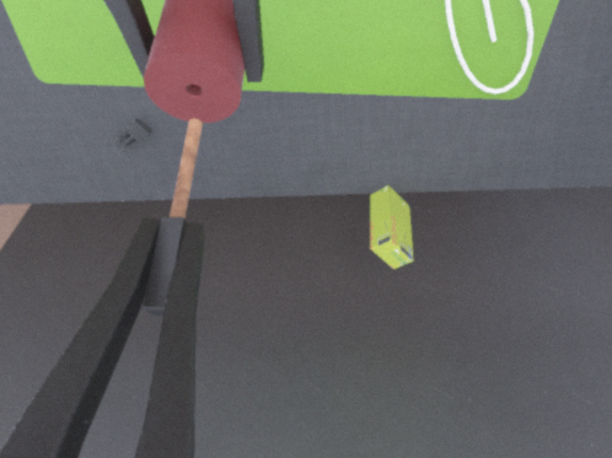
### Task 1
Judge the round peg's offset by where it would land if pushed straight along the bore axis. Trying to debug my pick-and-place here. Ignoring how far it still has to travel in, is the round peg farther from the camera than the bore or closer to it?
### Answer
Farther
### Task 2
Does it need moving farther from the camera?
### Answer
No.
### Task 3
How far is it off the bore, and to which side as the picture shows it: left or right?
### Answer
2.7 mm to the right
